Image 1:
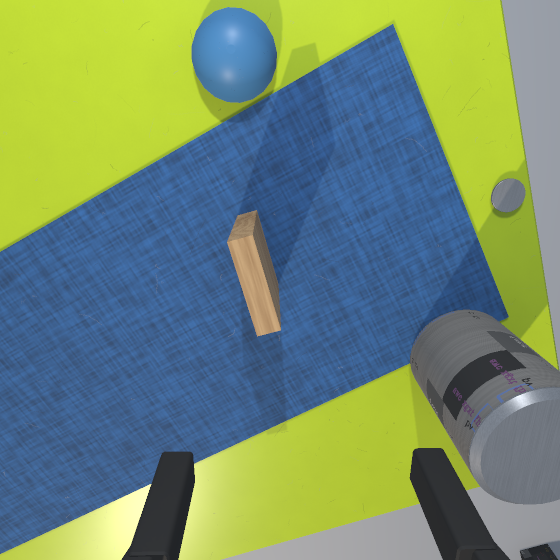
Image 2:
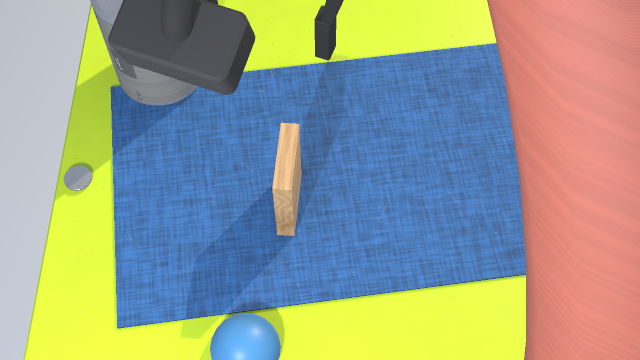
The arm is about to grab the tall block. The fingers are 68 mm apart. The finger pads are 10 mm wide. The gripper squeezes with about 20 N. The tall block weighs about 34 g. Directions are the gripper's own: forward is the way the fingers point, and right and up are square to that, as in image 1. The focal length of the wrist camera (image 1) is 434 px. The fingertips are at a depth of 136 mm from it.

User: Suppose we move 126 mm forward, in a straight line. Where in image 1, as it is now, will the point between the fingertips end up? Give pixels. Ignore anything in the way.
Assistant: [287, 310]

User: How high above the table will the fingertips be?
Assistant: 54 mm

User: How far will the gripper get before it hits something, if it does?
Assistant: All the way
